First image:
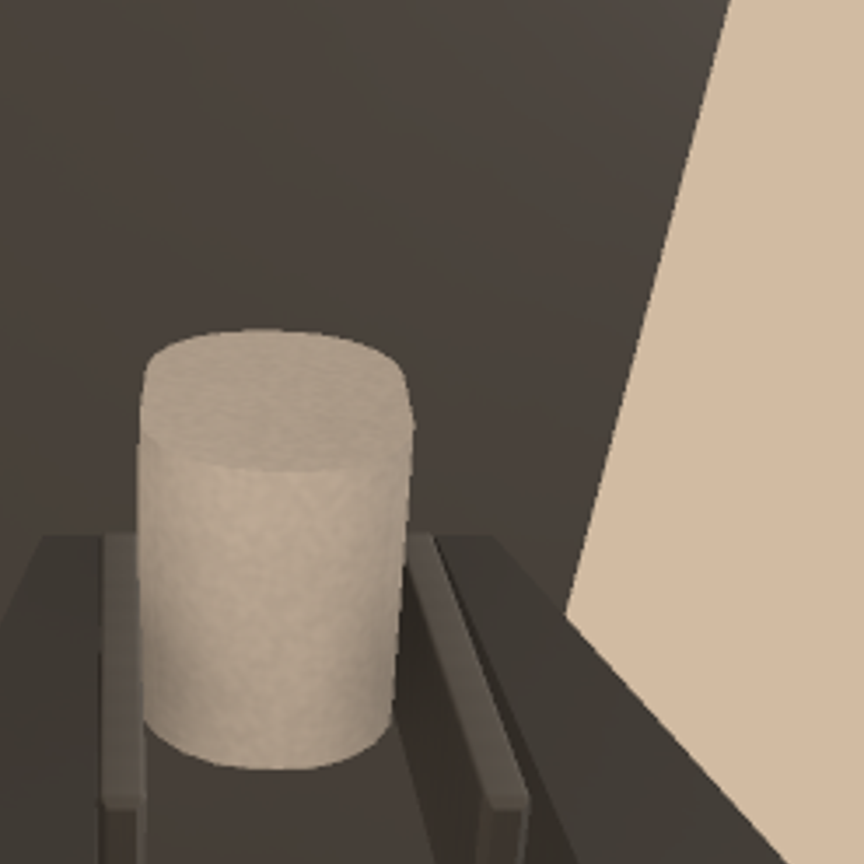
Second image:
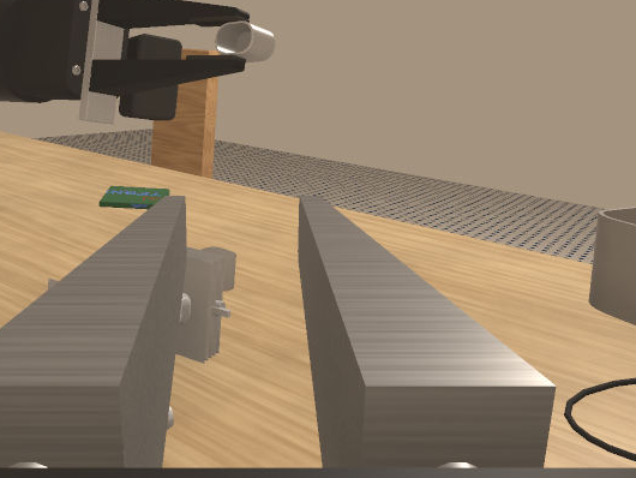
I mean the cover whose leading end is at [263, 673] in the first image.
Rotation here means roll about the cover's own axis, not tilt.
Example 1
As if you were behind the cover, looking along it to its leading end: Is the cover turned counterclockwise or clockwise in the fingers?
clockwise

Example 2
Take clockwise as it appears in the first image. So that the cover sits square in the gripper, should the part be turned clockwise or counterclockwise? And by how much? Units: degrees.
counterclockwise, 4 degrees

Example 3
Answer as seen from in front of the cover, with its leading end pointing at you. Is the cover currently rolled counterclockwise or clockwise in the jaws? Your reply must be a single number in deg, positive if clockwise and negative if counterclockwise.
-4

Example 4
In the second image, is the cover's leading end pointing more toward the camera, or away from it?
toward

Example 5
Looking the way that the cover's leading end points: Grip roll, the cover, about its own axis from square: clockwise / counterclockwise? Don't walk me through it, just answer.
clockwise
